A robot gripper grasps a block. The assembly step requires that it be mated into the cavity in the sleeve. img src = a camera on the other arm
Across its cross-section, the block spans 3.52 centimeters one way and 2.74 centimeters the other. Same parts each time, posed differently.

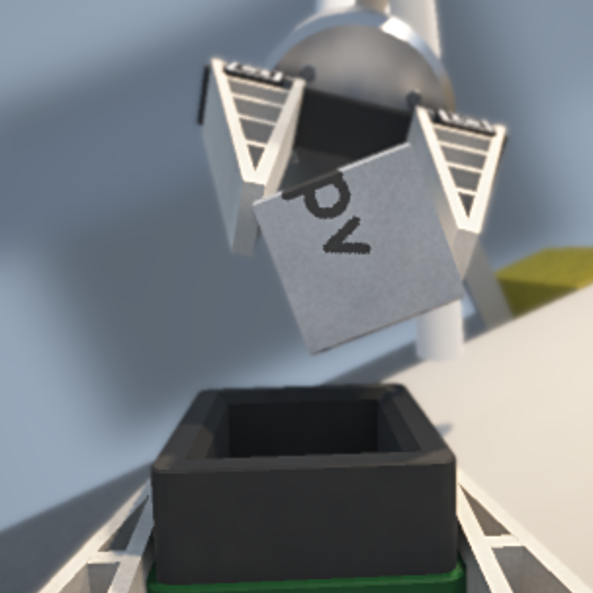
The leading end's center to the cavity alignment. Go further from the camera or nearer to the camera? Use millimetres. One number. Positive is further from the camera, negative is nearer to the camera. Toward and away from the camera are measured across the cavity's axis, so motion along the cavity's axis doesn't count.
-11
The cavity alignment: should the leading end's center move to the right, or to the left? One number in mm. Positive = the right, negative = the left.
-14
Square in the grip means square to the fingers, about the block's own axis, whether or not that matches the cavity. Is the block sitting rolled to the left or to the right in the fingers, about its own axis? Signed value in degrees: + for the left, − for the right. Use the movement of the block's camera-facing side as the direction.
+2
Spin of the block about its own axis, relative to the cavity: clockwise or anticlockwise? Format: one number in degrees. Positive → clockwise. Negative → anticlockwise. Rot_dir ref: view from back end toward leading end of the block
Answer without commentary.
0
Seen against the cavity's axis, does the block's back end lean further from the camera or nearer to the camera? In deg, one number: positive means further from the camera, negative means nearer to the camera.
+2
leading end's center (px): (377, 319)
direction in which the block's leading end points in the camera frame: [0.36, 0.93, 0.08]

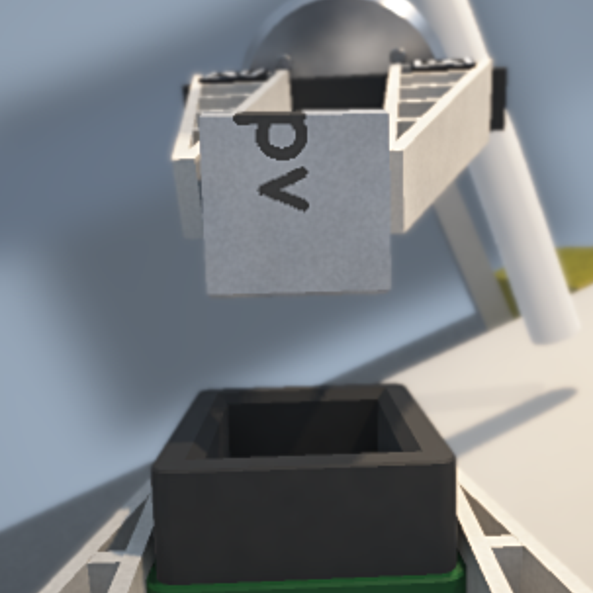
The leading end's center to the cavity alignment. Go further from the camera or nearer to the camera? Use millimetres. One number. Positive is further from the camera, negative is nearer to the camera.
-1
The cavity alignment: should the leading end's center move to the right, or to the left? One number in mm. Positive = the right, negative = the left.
0
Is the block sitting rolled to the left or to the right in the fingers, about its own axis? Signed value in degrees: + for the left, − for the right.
-9
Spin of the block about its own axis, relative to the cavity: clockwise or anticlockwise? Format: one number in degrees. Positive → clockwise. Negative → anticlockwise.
0
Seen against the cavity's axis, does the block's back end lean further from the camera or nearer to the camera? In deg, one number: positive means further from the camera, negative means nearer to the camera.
0
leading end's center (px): (299, 287)
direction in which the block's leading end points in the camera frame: [0.02, 0.99, 0.12]

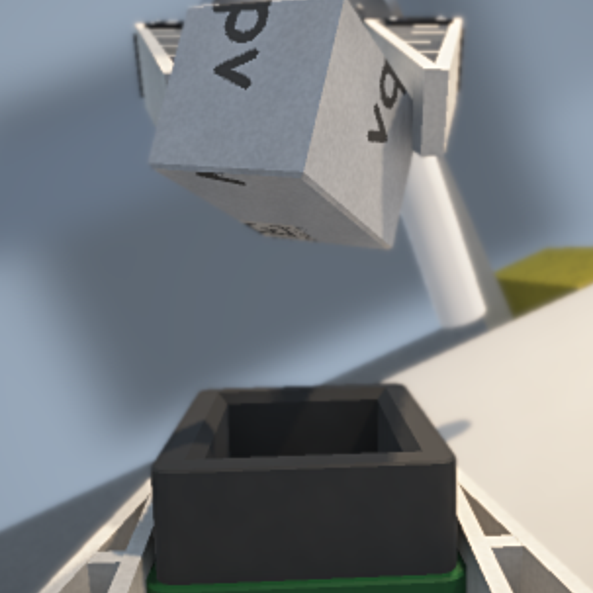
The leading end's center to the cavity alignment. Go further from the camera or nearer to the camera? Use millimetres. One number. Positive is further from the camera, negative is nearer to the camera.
+3
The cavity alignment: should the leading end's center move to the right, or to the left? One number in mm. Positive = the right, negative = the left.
+3
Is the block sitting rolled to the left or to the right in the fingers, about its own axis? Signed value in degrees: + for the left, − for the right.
+28
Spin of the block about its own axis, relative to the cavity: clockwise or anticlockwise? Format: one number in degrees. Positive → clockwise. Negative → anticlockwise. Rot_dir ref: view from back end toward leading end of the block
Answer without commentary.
+29
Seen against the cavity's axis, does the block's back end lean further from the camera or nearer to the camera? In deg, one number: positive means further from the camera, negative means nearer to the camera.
+13
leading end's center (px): (279, 212)
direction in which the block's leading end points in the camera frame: [-0.22, 0.97, -0.11]

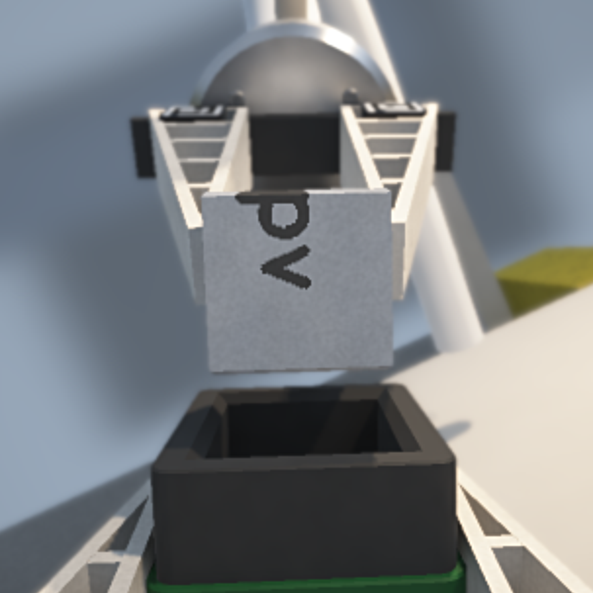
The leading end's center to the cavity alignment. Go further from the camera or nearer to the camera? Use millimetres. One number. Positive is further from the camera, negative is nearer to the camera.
0
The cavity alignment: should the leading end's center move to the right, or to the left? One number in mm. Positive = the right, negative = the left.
0
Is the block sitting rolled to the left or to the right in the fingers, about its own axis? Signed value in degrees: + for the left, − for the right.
0
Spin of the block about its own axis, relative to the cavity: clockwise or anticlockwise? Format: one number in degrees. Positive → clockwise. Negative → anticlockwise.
0
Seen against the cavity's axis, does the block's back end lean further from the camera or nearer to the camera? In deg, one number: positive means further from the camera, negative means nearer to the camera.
0
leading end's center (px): (301, 352)
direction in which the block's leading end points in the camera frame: [0.02, 0.99, 0.13]

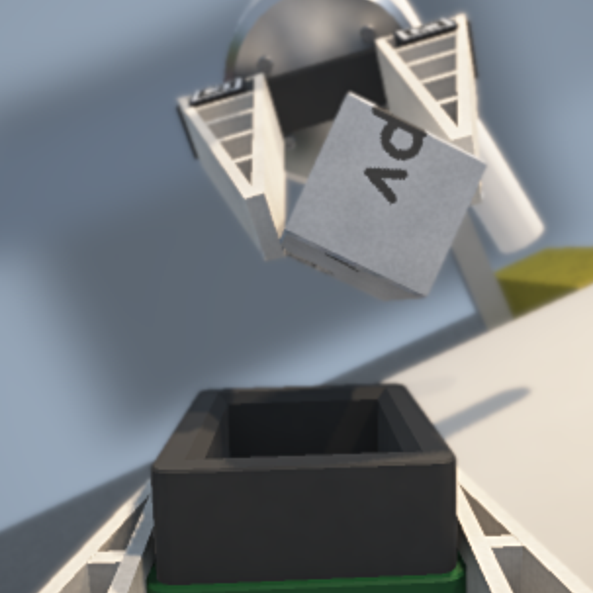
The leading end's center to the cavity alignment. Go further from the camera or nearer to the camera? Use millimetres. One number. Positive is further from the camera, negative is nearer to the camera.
-17
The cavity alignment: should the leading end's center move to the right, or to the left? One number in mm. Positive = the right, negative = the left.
-8
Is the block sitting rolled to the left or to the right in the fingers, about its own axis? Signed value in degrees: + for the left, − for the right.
-13
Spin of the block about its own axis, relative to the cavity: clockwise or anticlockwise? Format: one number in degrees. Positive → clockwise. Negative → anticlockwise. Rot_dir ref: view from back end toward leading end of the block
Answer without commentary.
-3
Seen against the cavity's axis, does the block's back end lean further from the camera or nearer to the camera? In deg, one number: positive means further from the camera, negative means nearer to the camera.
+9
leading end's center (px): (341, 272)
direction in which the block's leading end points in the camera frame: [-0.42, 0.91, -0.03]

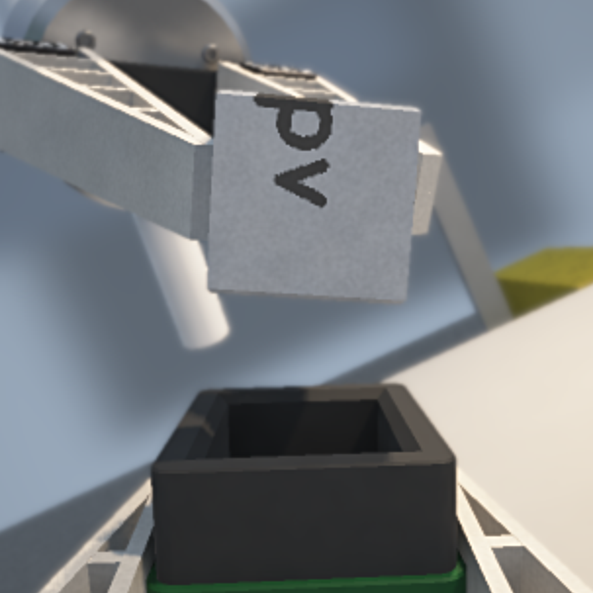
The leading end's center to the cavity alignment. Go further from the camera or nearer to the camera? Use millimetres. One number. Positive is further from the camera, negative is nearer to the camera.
+7
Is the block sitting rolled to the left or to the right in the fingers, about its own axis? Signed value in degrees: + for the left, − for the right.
+23
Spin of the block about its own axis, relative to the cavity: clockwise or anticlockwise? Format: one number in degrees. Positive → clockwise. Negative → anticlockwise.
-3
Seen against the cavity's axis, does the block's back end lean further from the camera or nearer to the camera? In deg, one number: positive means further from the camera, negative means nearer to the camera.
+2
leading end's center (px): (299, 292)
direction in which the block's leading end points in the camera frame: [-0.07, 0.99, 0.09]

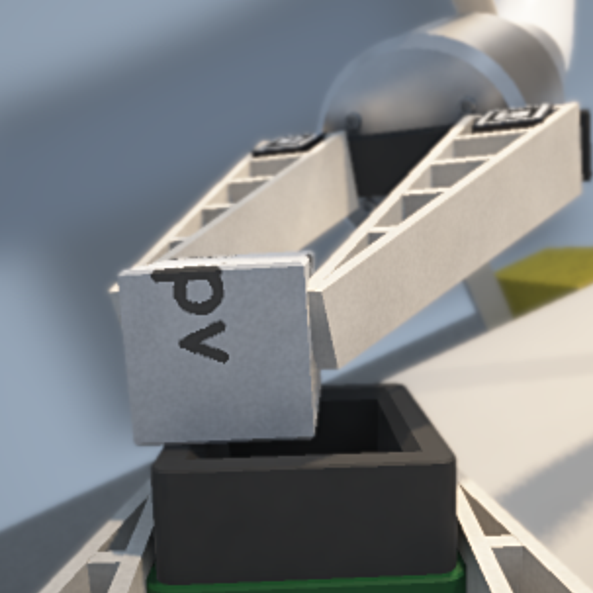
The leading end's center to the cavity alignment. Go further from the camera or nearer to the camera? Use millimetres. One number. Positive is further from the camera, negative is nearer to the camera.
-1
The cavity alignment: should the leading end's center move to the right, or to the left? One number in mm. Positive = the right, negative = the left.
+11
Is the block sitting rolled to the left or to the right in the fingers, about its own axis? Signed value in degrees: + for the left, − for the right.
-26
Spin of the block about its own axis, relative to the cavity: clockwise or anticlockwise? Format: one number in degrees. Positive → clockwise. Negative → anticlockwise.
+4
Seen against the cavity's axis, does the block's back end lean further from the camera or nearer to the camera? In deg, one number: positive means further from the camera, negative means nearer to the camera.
-1
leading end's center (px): (241, 411)
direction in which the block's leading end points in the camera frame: [0.06, 0.99, 0.15]

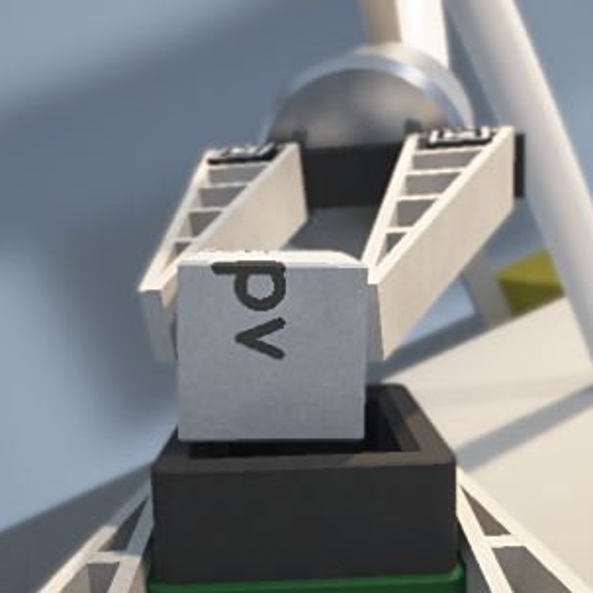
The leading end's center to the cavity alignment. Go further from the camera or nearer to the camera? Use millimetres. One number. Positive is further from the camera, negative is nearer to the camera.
+1
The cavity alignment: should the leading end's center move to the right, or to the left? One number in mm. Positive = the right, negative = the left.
+5
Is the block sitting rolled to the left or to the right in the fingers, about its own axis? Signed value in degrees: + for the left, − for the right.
-18
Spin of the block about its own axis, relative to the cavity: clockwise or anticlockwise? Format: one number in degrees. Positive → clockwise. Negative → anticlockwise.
-2
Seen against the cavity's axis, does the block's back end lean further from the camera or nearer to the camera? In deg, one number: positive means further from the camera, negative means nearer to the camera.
-1
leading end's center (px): (271, 410)
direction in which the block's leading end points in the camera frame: [-0.02, 0.99, 0.15]
